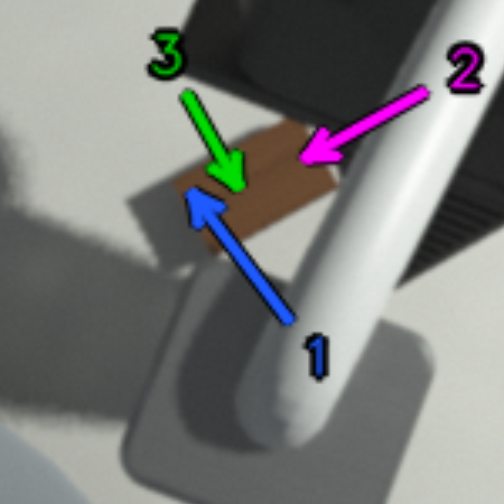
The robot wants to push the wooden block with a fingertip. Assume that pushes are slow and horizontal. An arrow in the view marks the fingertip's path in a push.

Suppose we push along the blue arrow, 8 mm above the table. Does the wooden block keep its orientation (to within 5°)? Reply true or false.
false
